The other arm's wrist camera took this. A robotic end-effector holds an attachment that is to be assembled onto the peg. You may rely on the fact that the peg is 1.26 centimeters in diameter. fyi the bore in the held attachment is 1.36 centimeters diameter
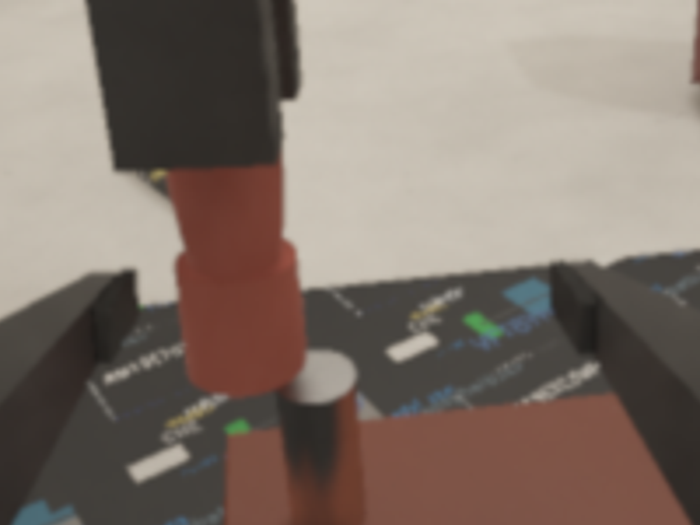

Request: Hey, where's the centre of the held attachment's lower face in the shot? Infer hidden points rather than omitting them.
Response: [247, 364]
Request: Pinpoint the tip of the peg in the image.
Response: [314, 376]
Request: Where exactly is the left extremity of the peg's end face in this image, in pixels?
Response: [273, 381]
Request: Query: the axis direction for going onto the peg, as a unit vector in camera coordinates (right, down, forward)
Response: [0.07, 0.89, 0.45]
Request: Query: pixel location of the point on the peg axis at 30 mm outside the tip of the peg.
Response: [296, 205]
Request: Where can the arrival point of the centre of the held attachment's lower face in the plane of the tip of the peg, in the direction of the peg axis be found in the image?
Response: [250, 384]
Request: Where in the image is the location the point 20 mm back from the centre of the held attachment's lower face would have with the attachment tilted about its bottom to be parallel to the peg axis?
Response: [232, 251]
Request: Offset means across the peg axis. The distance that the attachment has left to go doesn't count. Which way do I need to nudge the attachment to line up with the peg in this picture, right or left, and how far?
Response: Right, 9.8 mm
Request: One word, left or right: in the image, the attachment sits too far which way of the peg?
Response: left
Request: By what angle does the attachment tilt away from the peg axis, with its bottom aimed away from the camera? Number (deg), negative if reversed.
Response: -6
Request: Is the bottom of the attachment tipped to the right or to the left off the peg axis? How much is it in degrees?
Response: 1° left
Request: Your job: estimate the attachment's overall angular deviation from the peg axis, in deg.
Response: 6
